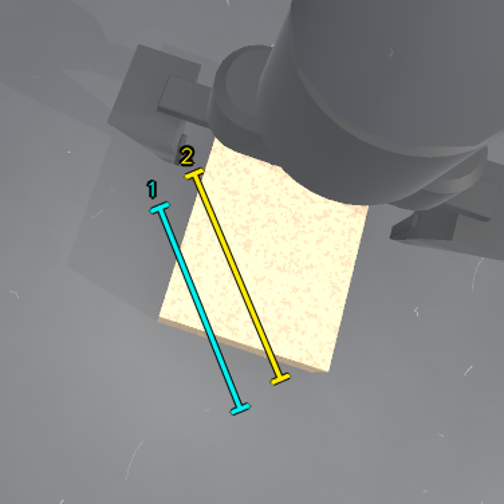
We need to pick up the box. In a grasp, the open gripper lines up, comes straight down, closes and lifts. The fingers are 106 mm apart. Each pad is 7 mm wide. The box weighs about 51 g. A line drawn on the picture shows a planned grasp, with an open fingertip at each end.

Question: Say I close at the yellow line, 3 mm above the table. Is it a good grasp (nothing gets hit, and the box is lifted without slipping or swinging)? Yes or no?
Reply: No
